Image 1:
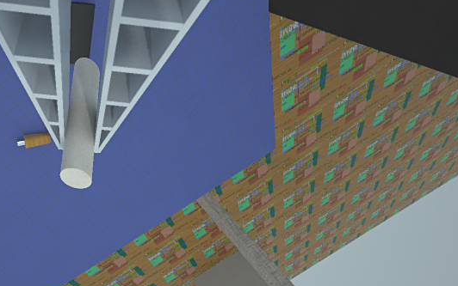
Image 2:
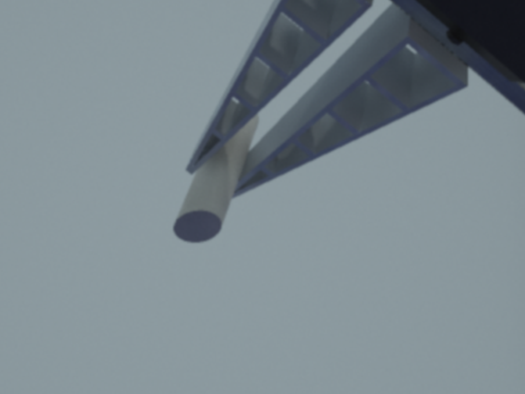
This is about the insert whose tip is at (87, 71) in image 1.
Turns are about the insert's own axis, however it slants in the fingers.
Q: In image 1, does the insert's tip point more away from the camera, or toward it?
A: away

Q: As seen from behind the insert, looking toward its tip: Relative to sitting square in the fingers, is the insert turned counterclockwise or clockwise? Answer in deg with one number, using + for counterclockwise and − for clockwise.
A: 18
